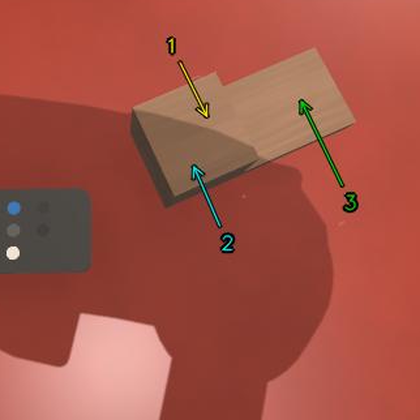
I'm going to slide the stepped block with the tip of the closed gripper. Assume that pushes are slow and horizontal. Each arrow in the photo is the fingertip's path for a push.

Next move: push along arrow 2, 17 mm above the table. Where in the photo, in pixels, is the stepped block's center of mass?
(217, 133)

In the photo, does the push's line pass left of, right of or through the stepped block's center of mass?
Left of it

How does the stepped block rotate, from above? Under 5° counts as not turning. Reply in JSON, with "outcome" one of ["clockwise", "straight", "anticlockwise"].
{"outcome": "clockwise"}
